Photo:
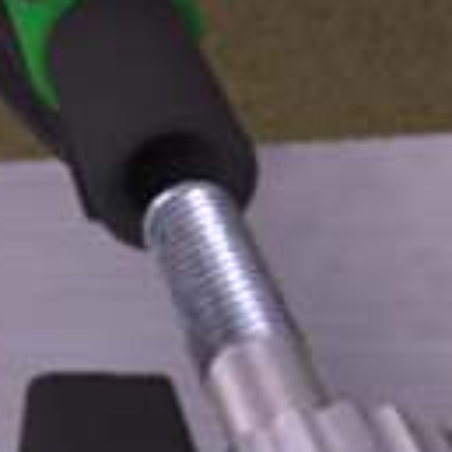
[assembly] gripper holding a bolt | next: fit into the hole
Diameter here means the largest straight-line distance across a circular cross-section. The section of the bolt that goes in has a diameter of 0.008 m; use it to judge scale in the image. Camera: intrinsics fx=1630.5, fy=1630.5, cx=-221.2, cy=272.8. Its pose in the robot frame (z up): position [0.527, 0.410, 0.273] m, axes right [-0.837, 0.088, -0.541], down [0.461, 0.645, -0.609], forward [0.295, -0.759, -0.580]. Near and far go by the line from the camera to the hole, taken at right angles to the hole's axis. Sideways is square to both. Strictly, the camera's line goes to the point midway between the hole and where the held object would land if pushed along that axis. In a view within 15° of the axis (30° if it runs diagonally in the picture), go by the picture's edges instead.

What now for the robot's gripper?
It's lined up and straight, so guide it straight in.
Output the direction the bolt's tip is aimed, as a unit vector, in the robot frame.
[0.01, -0.99, -0.13]
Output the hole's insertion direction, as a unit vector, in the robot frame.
[0.01, -0.99, -0.13]
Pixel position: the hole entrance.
(176, 185)
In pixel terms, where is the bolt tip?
(190, 221)
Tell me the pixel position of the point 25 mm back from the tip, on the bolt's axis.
(275, 415)
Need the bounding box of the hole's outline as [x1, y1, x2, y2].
[125, 141, 226, 228]
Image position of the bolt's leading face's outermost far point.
(205, 256)
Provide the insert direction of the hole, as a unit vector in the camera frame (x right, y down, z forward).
[-0.02, -0.56, 0.83]
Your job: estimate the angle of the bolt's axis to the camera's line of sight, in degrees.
35°
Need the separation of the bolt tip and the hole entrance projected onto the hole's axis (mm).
5.5 mm
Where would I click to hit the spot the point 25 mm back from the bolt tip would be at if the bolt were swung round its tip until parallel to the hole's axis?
(274, 415)
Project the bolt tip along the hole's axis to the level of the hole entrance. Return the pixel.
(175, 187)
